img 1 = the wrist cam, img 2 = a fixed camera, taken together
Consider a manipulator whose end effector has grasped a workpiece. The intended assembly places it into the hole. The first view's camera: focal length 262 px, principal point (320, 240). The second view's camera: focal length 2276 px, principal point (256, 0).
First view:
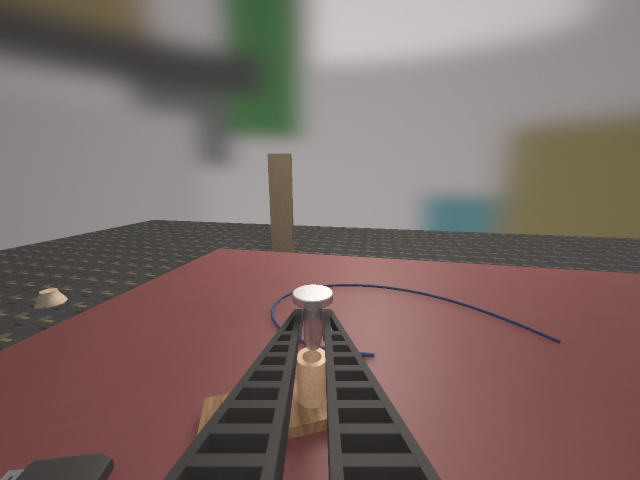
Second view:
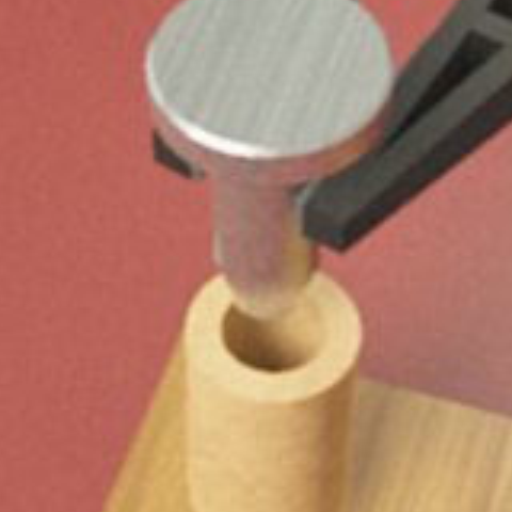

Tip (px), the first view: (313, 346)
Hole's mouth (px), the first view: (311, 356)
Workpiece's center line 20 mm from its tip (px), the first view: (312, 315)
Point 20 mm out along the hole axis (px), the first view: (311, 326)
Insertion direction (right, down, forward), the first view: [0.00, 0.97, 0.24]
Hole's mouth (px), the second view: (273, 329)
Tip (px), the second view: (267, 289)
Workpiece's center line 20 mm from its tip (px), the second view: (269, 162)
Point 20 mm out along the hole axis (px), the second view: (277, 205)
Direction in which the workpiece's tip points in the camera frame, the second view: [0.00, 0.70, 0.71]
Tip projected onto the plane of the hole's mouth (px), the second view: (266, 327)
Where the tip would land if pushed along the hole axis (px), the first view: (313, 356)
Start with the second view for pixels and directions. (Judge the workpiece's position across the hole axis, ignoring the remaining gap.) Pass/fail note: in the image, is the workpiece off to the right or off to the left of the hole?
Off to the left
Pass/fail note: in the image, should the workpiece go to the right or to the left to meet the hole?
To the right
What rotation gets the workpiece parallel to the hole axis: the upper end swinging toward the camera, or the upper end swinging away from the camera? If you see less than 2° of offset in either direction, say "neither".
neither
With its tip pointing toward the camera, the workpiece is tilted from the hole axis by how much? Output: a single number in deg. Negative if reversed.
-1
